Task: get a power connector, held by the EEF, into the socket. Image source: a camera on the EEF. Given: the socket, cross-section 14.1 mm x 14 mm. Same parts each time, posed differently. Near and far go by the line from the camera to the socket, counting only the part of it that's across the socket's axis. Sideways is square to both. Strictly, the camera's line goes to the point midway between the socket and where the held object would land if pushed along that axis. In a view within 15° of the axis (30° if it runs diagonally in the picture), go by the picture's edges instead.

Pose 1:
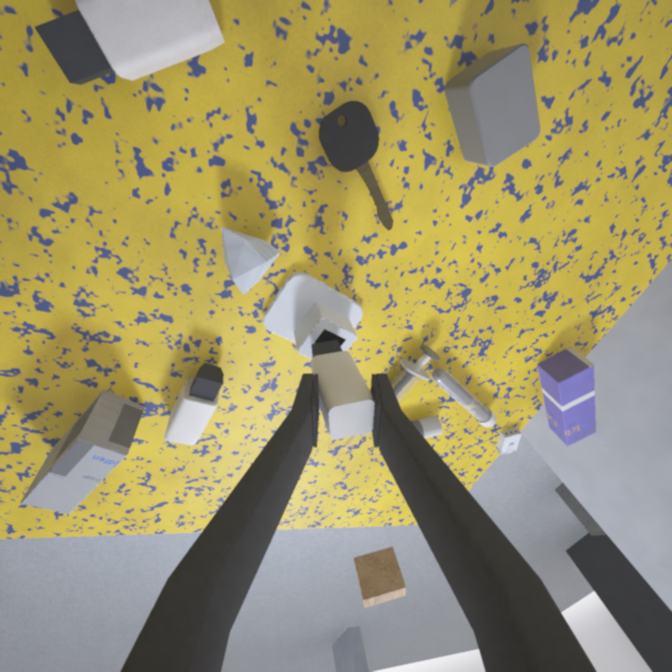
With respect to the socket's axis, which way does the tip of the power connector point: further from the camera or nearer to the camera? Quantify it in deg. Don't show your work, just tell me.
4 degrees further

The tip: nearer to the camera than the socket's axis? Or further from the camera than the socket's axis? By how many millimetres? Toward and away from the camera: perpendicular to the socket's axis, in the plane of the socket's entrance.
2 mm further

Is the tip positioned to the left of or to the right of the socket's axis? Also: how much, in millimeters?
3 mm left

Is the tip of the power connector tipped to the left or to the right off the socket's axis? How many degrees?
3 degrees left

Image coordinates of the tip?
(324, 352)

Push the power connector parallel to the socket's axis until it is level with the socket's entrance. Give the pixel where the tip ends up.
(323, 349)

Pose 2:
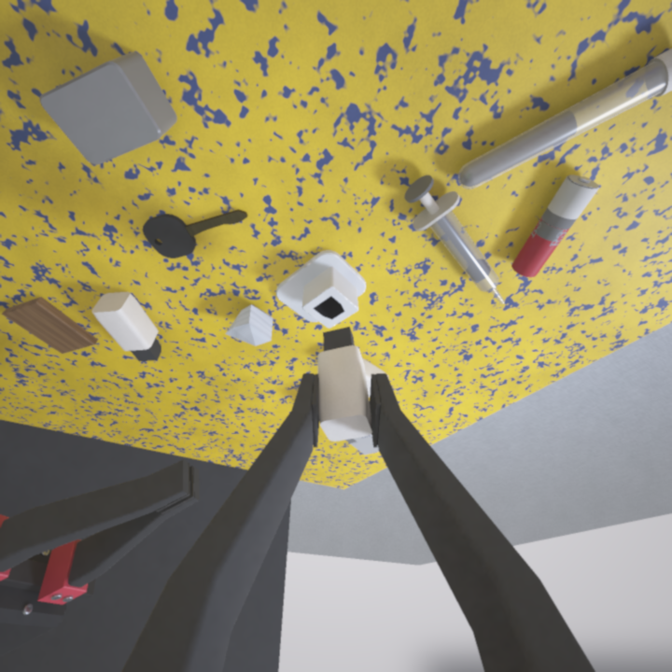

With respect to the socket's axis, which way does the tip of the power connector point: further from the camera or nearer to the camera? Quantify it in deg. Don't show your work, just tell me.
2 degrees further

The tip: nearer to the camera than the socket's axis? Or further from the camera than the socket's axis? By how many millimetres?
6 mm nearer

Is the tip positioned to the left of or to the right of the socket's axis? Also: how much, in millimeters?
5 mm right

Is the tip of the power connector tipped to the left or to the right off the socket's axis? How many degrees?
2 degrees left

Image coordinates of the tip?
(339, 338)

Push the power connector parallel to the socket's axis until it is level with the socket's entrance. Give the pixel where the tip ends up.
(338, 300)

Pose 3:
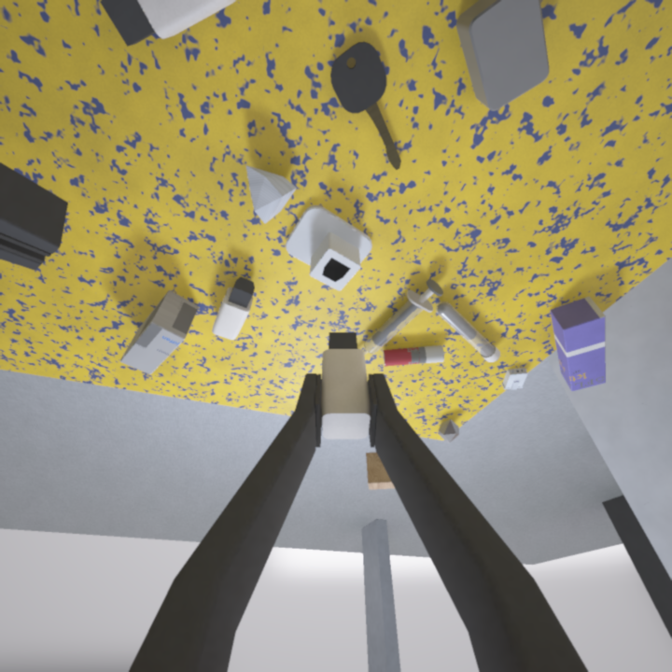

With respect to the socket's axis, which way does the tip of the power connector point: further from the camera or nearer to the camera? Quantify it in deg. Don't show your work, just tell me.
6 degrees further

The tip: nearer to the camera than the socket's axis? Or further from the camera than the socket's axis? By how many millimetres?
3 mm further

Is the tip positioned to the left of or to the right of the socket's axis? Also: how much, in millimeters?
4 mm right

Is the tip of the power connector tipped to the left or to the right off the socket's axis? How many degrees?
1 degree left

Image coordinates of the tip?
(342, 341)

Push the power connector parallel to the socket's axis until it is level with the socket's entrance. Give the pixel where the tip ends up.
(341, 274)

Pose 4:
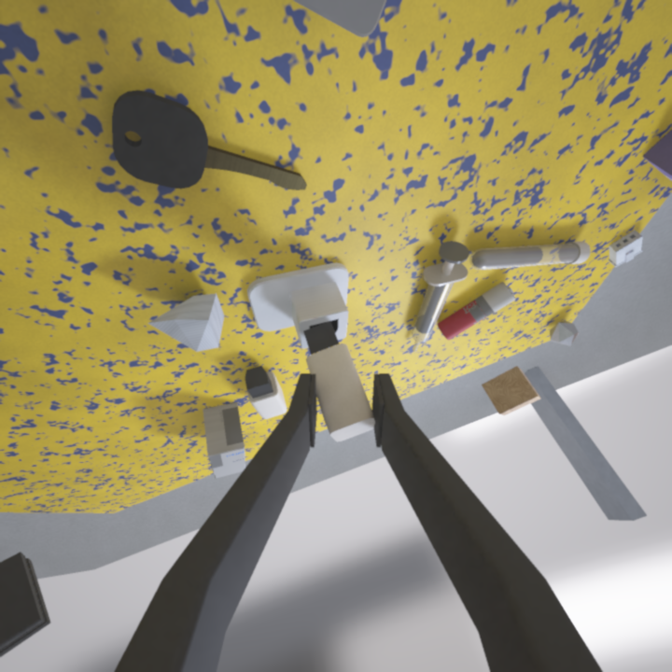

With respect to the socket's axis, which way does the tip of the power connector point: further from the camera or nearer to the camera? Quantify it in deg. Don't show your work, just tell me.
0 degrees

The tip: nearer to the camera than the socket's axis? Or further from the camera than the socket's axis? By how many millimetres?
0 mm

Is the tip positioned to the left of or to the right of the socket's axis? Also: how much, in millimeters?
2 mm left

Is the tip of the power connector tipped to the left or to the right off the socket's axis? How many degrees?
0 degrees

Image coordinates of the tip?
(320, 332)

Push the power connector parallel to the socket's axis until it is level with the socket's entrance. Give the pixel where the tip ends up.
(319, 332)

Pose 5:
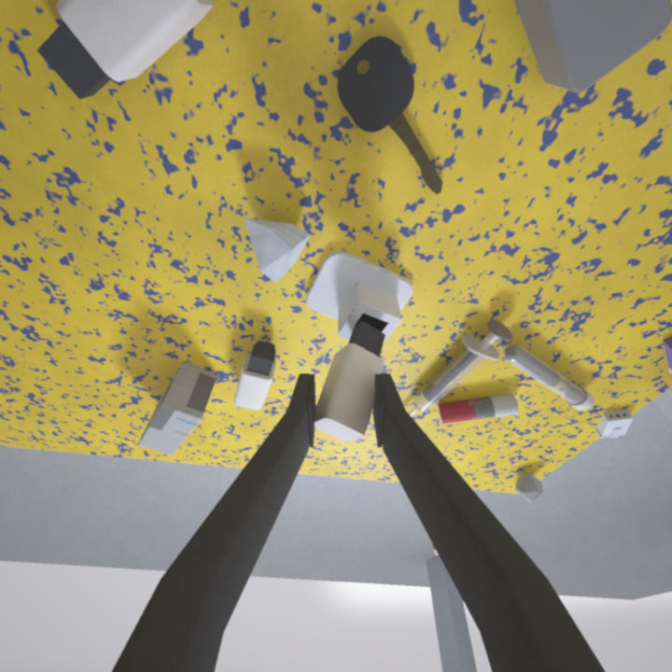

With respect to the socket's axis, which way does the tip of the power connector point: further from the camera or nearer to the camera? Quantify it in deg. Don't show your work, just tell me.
11 degrees nearer

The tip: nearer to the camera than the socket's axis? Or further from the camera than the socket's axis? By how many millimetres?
1 mm further

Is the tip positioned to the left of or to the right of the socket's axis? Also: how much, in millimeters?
1 mm left

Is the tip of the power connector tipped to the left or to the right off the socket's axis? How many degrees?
17 degrees right

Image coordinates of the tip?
(366, 333)

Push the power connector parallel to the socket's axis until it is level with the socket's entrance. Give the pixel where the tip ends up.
(366, 329)

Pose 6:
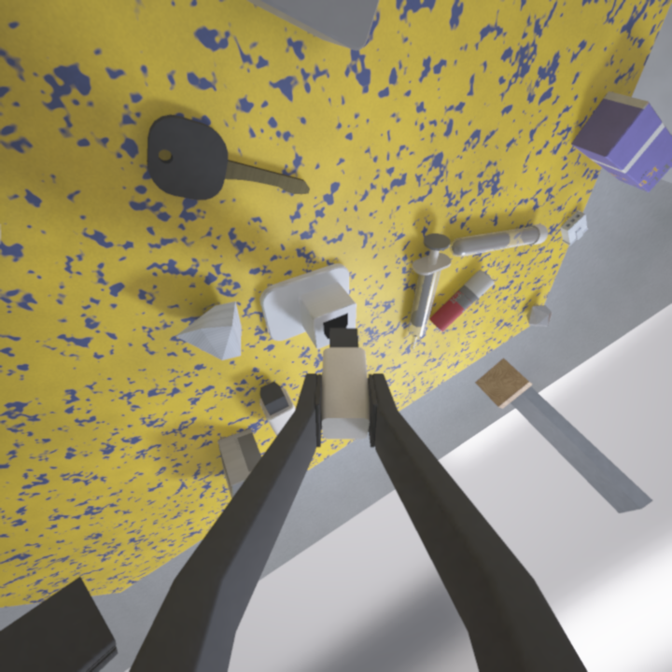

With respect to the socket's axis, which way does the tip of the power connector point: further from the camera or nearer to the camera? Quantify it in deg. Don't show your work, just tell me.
14 degrees further

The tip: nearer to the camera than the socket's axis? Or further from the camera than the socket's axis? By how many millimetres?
0 mm

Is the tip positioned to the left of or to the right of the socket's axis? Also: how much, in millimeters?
0 mm

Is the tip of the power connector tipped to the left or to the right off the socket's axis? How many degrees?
24 degrees right

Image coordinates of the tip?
(343, 337)

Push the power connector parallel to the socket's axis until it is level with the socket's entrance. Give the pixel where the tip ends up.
(336, 326)

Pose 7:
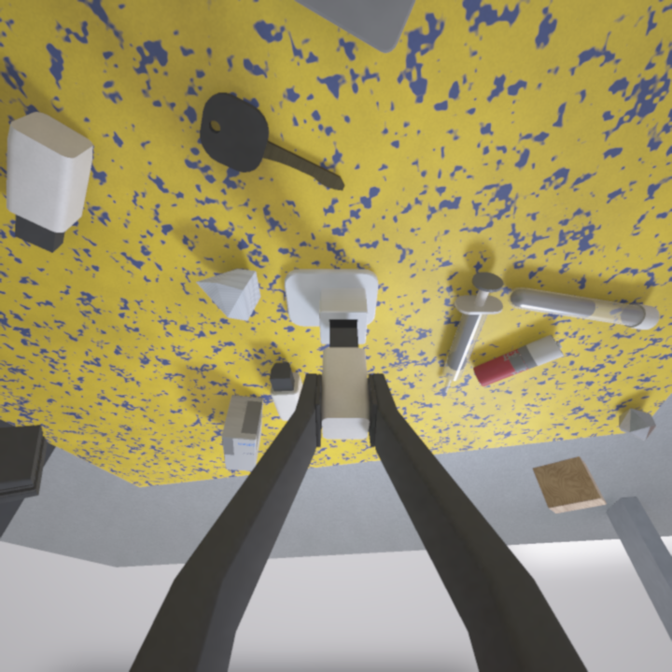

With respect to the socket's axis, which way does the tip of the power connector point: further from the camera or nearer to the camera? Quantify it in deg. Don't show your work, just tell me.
0 degrees

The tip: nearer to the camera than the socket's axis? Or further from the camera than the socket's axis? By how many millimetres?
0 mm

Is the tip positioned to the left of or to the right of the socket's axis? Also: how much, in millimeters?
0 mm

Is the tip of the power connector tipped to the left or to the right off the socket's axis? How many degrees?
0 degrees

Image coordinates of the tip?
(343, 337)

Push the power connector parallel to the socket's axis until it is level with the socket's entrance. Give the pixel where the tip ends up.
(343, 329)

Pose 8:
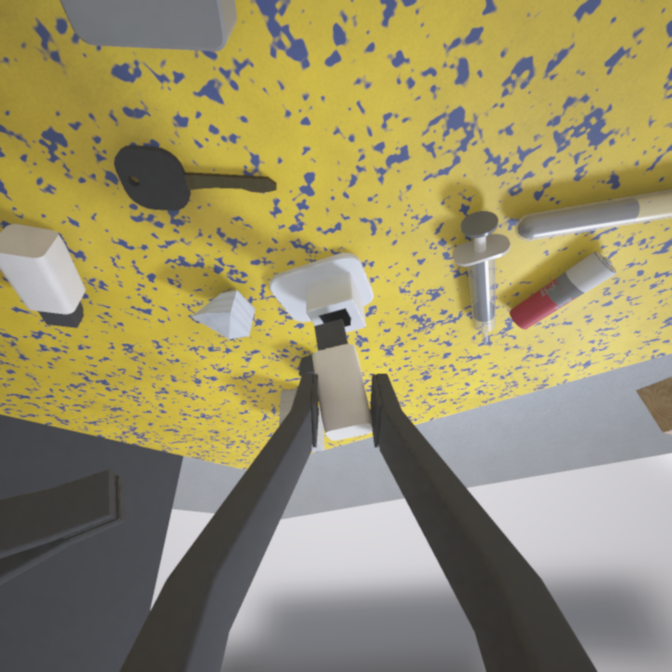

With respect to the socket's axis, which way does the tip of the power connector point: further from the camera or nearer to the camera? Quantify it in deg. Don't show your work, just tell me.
6 degrees nearer

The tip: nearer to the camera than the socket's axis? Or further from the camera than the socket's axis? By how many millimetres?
2 mm nearer

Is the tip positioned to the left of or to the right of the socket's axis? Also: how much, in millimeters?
3 mm left

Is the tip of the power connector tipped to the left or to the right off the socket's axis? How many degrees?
7 degrees left

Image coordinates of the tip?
(330, 329)

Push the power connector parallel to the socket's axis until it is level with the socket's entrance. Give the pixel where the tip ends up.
(330, 318)
